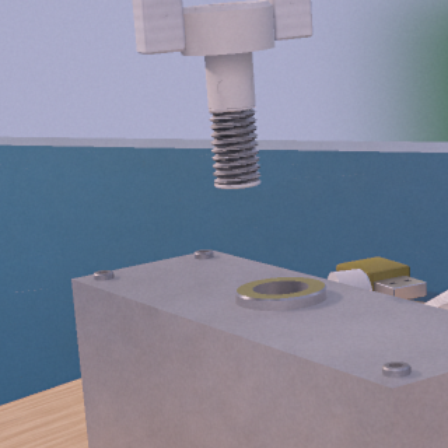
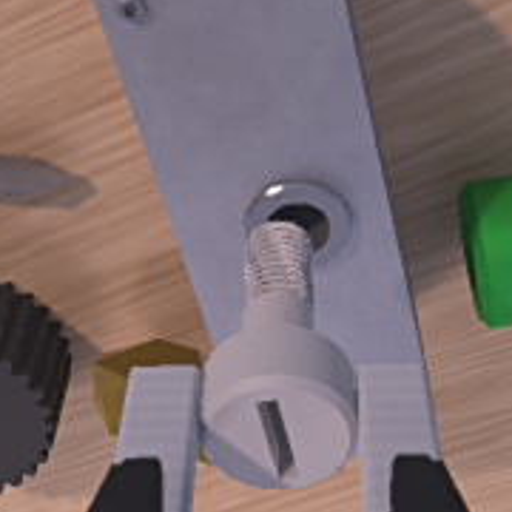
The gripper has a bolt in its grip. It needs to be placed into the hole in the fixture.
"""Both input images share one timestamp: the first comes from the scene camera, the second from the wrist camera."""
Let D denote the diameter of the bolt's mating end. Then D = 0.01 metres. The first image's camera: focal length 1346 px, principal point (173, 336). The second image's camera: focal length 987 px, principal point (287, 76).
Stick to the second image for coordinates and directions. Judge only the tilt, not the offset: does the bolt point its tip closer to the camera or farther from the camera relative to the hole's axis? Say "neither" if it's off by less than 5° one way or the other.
neither

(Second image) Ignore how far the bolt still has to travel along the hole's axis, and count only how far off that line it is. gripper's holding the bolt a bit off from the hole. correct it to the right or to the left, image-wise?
to the right

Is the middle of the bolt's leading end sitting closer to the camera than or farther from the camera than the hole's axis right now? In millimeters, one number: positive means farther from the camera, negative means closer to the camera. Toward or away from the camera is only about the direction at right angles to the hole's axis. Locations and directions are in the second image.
-12.2
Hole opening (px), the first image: (280, 287)
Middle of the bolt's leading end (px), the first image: (237, 185)
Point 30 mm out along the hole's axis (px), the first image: (271, 140)
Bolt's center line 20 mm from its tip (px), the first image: (230, 87)
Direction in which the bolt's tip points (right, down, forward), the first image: [0.08, 0.96, 0.27]
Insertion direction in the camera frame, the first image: [0.08, 0.96, 0.27]
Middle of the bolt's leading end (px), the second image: (279, 246)
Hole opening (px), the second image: (297, 229)
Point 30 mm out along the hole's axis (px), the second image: (301, 355)
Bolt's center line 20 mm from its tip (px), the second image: (278, 340)
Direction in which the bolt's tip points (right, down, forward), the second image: [0.00, -0.47, 0.88]
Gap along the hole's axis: 19.9 mm
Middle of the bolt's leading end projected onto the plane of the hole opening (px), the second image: (278, 171)
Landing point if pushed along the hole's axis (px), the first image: (244, 278)

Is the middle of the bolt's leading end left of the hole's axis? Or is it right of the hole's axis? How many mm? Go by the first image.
7.4 mm left

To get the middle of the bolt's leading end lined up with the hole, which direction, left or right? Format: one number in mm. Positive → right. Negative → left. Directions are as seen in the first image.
7.4
